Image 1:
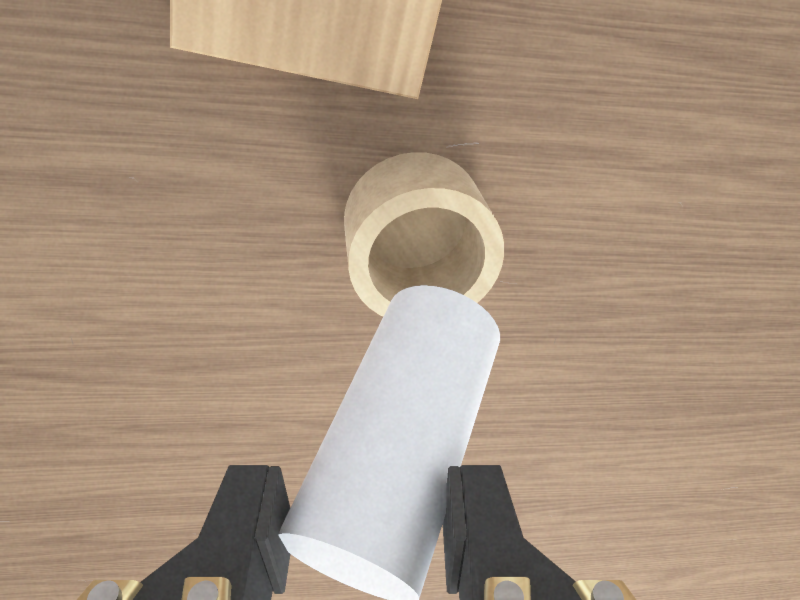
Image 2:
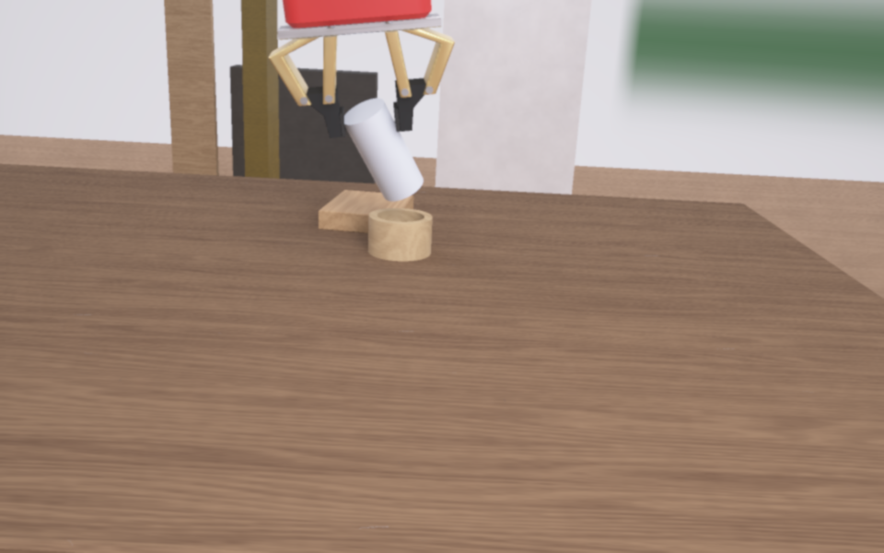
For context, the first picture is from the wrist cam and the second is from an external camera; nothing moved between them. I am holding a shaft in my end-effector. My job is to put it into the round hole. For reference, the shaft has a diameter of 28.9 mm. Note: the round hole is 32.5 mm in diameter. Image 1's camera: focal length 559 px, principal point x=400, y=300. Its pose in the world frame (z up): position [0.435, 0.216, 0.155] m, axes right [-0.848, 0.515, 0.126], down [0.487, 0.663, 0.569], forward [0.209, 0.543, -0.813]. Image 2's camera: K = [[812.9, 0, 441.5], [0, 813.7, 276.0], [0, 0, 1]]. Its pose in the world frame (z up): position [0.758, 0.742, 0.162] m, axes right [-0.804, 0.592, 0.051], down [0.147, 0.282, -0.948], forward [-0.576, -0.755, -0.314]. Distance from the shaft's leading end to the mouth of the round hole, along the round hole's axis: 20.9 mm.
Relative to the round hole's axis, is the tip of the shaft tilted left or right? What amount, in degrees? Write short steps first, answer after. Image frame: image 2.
Tip at x=403, y=187
50 mm back along its center line: x=370, y=124
If it were straight, that would be at x=406, y=111
The difference has a component of 34.8 px left
At about 1.57 px/mm, that's 34.8 / 1.57 = 22.2 mm
Its rear end leans asin(22.2 / 50) = 26° that way, so its tip points right
So: 26 deg right

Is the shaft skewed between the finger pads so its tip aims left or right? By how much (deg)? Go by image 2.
20 deg right

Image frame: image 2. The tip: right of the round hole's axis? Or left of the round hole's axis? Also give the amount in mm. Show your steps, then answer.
Tip at x=403, y=187, round hole at x=400, y=215
Gap along the axis ≈ 20.9 mm
Pushed straight in, it lands at x=402, y=218
Its miss has a component of 1.5 px right
Scale that way ≈ 1.48 px/mm
Offset = 1.5 / 1.48 = 1.0 mm
So: 1.0 mm right

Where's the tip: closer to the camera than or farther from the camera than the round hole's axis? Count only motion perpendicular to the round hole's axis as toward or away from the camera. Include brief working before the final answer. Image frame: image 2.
Image 2: tip at x=403, y=187, round hole at x=400, y=215
Image 1: tip at x=443, y=325, round hole at x=427, y=261
Let g be the gap along the axis, d the offset away from image 2's camera, and s the offset to the right in image 2
s ≈ 1.0 mm
In image 2 it looks 18.7 mm out along the axis: 0.97 g + 0.25 d = 18.7
In image 1 it looks 16.5 mm out along the axis: 0.54 g - 0.79 d + 0.29 s = 16.5
Solving: g = 20.9 mm, d = -6.2 mm
So: closer

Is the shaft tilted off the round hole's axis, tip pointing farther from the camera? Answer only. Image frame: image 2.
yes

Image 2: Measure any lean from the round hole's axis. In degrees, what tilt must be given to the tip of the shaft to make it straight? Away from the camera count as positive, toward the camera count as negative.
-19°
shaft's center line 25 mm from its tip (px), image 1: x=409, y=410
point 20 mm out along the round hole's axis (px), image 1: x=440, y=303
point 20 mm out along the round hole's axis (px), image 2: x=401, y=186
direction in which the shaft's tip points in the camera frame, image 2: [0.39, 0.73, 0.56]
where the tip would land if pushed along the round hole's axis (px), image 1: x=429, y=280

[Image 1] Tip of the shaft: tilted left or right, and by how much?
Right by 31°

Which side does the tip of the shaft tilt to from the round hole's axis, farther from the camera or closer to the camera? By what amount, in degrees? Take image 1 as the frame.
8 deg closer

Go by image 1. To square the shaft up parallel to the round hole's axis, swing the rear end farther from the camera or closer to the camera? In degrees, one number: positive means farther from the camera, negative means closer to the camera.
-8
